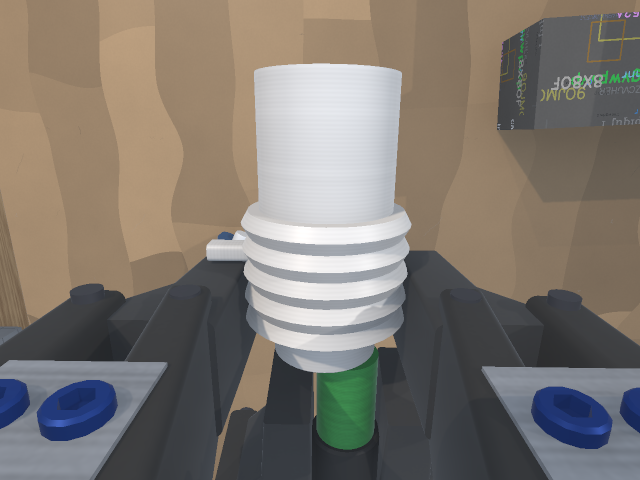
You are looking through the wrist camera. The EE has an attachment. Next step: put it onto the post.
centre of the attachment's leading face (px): [324, 343]
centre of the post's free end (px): [347, 351]
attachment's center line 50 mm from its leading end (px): [327, 109]
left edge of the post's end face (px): [316, 350]
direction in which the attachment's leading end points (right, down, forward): [-0.01, 0.96, 0.28]
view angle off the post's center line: 57 degrees
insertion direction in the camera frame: [-0.01, 0.96, 0.29]
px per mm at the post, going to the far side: 2.5
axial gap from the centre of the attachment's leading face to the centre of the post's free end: 1.8 mm
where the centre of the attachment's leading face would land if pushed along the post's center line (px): [324, 350]
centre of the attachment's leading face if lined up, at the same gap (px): [347, 344]
